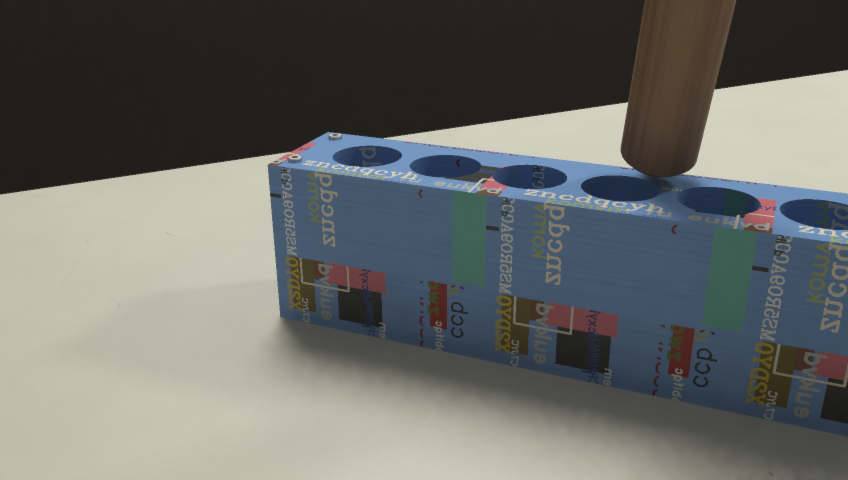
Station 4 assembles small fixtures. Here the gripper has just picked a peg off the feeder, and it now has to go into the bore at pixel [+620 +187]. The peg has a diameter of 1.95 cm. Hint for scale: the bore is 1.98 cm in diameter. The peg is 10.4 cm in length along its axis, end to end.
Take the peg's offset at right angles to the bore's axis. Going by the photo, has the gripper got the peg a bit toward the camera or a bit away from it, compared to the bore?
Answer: A bit away from the camera, 10 mm.
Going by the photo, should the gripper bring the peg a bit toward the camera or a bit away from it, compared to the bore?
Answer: A bit toward the camera, 10 mm.
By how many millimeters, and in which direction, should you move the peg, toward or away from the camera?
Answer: 10 mm toward the camera
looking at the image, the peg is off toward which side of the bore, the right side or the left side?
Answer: the right side
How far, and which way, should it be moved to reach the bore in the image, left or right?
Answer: 9 mm left
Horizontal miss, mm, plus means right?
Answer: 9 mm
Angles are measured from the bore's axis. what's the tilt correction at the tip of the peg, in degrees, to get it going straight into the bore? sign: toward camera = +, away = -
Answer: +20°
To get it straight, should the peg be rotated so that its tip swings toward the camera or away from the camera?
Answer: Toward the camera
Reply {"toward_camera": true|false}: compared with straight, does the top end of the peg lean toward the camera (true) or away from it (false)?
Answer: {"toward_camera": true}
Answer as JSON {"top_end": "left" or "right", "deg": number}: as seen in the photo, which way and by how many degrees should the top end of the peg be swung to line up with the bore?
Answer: {"top_end": "left", "deg": 4}
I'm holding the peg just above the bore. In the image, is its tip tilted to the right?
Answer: No
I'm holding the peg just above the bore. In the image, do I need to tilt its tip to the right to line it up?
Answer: Yes
